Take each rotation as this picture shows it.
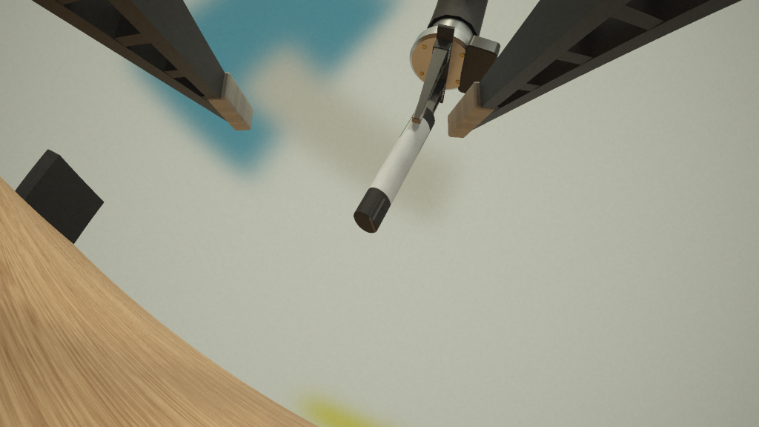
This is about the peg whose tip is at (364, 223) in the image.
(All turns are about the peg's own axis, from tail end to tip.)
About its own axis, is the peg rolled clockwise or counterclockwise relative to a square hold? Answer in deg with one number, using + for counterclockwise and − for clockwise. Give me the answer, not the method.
13
